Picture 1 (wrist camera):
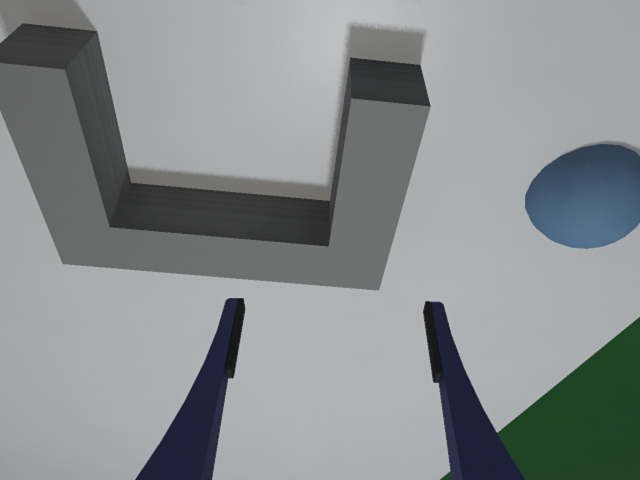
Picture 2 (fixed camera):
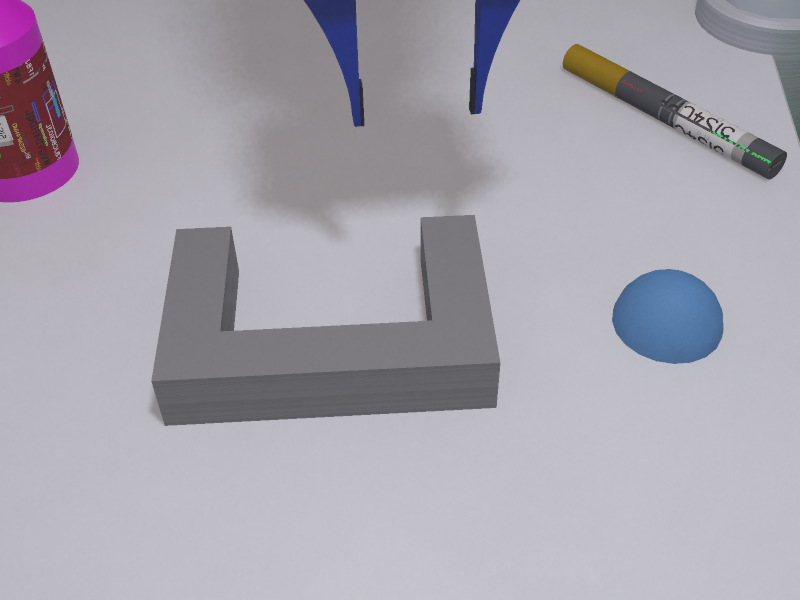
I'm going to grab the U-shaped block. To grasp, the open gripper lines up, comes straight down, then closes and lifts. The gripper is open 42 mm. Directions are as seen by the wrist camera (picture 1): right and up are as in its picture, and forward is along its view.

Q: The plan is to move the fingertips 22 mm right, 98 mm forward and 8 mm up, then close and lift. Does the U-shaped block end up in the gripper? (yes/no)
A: no

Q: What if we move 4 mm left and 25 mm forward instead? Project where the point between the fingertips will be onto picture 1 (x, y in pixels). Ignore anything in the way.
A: (318, 292)

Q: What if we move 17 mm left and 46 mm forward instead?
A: (278, 286)

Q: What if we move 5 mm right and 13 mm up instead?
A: (356, 247)

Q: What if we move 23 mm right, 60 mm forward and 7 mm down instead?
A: (392, 303)
